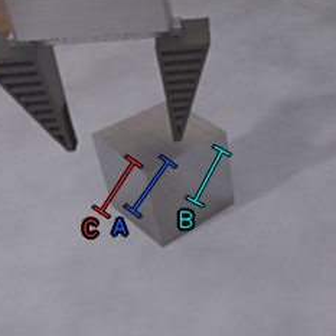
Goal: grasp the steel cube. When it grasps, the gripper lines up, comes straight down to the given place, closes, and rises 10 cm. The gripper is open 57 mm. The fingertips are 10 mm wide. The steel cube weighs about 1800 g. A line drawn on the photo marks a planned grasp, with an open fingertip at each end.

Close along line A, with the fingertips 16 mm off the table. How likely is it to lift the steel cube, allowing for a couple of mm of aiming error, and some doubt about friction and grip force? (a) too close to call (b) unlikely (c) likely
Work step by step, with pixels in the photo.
Open fingertips: [132, 211] and [168, 161]
Way in: a finger hits the steel cube at [125, 156].
Answer: b
